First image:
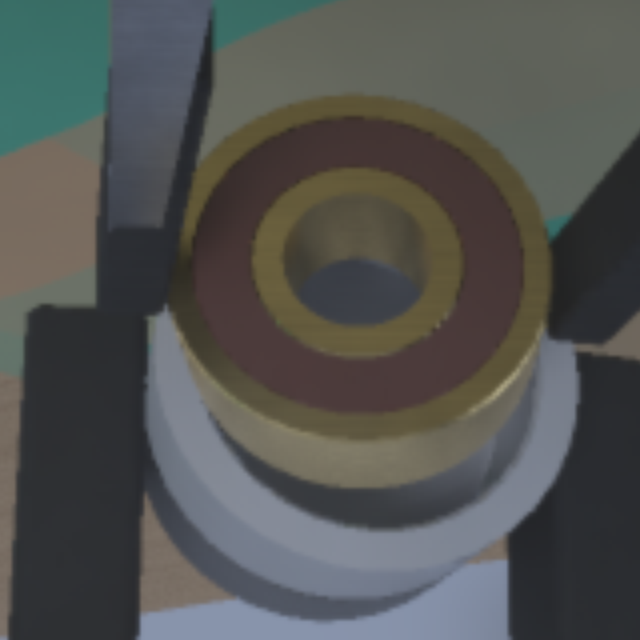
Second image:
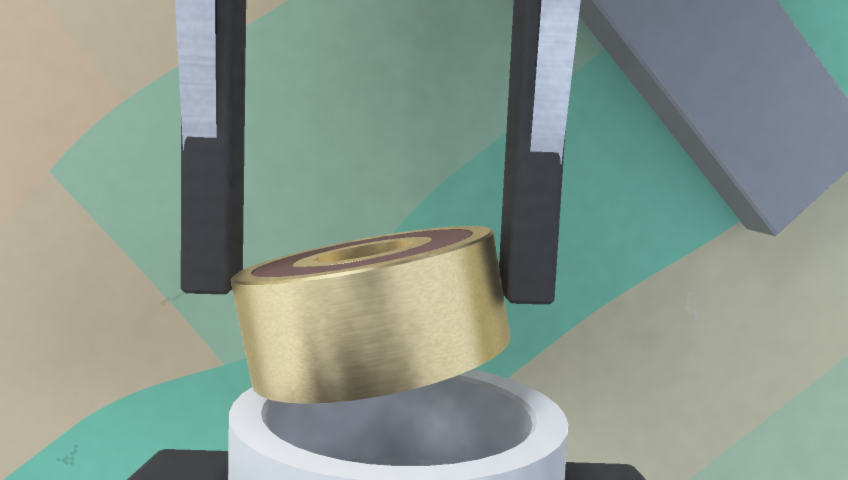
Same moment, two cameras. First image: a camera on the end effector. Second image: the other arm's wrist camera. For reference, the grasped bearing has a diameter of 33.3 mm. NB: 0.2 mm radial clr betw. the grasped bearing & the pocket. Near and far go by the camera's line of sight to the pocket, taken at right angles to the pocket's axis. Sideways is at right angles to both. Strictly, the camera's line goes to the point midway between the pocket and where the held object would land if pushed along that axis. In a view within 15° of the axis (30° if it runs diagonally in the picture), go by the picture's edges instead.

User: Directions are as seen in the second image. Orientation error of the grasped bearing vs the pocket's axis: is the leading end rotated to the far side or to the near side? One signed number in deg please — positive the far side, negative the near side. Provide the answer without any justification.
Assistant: -1
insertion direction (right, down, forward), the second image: [-0.04, 0.99, 0.12]
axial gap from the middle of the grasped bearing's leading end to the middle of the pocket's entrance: 0.006 m
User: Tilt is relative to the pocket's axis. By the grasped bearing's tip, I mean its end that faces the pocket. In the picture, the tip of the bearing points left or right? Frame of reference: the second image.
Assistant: right
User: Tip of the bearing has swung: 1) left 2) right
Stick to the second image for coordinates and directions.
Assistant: 2
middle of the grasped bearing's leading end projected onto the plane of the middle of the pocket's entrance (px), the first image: (346, 342)
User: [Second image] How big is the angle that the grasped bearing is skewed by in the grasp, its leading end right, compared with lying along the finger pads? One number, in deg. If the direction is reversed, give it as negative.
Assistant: 12
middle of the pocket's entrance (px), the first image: (372, 359)
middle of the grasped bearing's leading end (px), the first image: (359, 319)
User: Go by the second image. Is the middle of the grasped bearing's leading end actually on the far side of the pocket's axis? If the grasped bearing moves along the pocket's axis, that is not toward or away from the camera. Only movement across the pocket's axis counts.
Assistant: yes
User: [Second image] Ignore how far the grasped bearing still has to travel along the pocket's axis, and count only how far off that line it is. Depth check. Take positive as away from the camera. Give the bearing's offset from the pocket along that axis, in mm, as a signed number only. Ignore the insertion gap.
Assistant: +2
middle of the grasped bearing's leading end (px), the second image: (382, 355)
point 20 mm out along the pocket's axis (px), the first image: (421, 283)
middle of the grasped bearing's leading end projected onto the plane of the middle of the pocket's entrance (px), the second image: (380, 403)
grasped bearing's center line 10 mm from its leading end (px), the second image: (368, 279)
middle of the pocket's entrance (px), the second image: (400, 408)
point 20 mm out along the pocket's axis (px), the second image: (406, 253)
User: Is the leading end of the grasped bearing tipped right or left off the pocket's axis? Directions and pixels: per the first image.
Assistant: right
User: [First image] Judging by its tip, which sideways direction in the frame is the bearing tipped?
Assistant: Right
